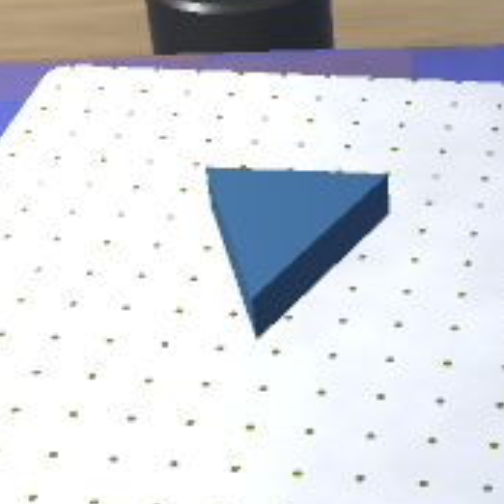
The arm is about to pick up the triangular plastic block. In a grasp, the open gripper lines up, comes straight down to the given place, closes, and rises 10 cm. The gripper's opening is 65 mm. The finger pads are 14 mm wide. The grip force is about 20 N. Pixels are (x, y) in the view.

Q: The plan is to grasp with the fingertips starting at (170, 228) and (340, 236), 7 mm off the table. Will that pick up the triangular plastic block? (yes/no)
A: no
